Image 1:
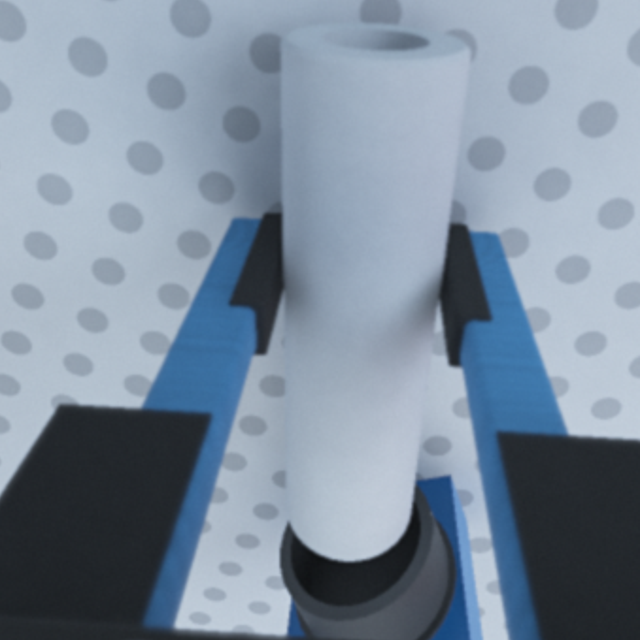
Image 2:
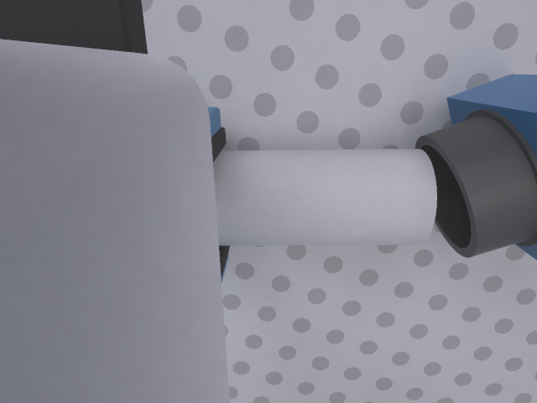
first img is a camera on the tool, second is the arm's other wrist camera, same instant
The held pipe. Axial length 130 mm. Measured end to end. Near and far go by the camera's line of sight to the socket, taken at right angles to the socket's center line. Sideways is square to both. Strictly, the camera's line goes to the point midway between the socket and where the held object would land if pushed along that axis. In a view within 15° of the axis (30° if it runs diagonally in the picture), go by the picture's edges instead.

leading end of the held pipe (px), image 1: (348,499)
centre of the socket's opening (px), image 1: (354,534)
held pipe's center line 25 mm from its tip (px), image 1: (352,437)
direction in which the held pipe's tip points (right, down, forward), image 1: [-0.05, 0.89, 0.45]
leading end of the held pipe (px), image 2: (416,196)
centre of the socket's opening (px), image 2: (441,196)
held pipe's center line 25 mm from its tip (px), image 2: (348,197)
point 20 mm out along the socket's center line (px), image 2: (386,214)
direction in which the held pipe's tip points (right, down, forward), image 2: [1.00, -0.01, -0.03]
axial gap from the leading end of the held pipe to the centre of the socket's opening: 7.0 mm
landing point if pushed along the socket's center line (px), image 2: (434,190)
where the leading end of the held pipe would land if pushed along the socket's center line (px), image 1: (356,515)
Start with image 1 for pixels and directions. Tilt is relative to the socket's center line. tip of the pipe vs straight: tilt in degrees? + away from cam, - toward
+8°
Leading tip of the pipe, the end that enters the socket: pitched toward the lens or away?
Away
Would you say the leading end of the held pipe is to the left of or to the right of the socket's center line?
right
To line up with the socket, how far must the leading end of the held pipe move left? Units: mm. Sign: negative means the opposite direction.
2.6
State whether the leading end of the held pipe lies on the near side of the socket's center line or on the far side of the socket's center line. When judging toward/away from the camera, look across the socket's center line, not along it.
far side
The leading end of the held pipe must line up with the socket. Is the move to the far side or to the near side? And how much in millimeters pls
5.2 mm to the near side
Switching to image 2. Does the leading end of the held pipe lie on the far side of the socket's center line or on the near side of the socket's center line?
far side
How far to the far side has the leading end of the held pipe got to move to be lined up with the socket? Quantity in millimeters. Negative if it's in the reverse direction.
-5.2
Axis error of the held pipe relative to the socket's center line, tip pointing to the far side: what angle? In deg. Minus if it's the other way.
8
